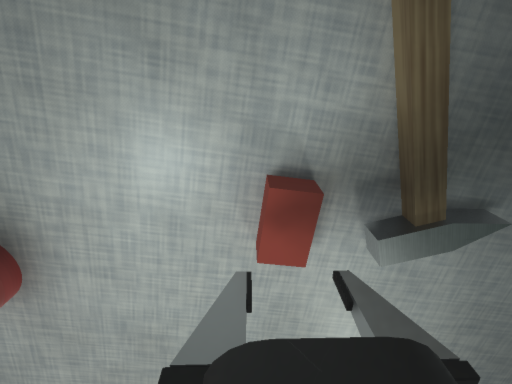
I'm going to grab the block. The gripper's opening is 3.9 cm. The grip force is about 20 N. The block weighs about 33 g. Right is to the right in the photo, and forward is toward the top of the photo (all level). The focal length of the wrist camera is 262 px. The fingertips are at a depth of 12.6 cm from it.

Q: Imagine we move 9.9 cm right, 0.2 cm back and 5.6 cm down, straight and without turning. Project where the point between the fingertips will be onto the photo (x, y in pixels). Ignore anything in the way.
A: [421, 219]

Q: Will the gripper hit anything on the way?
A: Yes
